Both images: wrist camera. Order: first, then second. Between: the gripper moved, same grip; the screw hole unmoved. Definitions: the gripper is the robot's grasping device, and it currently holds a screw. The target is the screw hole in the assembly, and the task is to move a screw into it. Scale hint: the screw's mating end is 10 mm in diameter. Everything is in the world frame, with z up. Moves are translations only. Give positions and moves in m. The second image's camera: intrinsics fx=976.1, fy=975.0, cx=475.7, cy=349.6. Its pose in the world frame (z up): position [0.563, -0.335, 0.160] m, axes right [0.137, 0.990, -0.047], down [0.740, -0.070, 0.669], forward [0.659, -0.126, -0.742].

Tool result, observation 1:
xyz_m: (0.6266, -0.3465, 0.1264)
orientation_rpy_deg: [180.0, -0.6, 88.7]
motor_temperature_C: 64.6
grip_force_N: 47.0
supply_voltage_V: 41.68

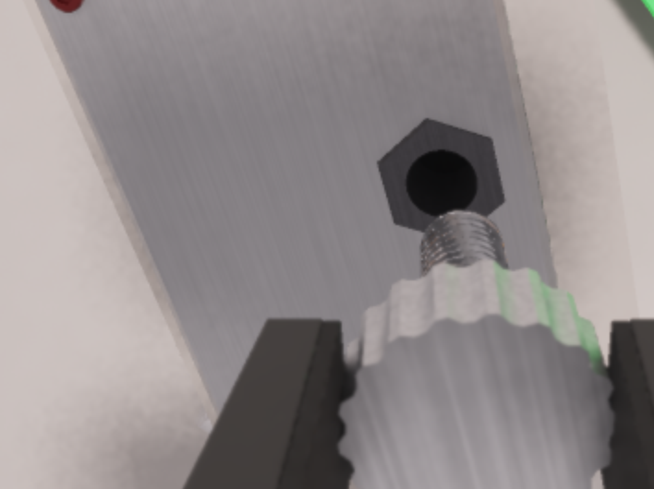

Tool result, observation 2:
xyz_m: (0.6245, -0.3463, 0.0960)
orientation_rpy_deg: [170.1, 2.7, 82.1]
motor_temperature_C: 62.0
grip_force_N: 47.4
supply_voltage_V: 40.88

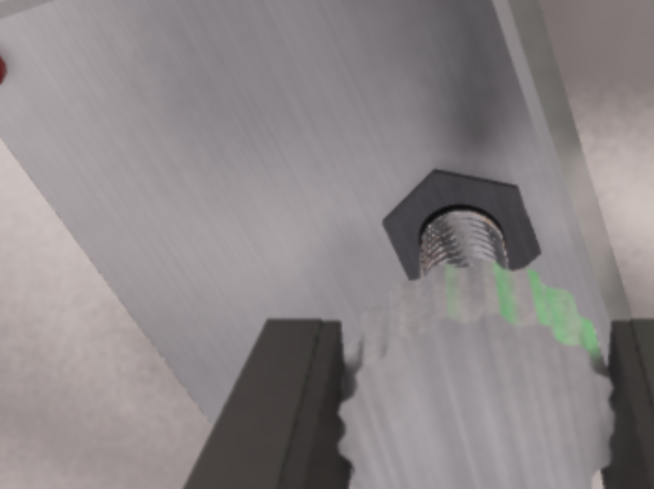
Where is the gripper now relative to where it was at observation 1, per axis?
(-0.0021, 0.0002, -0.0304)
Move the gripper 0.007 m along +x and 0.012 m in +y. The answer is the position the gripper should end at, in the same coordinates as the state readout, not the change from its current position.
(0.6315, -0.3343, 0.0960)
